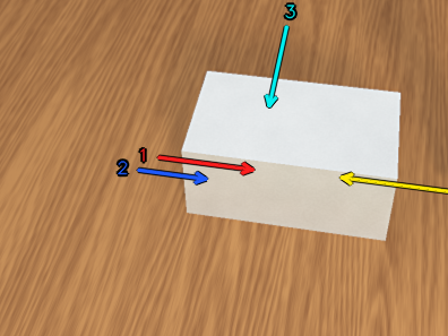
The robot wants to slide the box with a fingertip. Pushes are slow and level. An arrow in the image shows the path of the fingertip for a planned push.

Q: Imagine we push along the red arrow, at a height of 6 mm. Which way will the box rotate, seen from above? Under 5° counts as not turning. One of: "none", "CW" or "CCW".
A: none
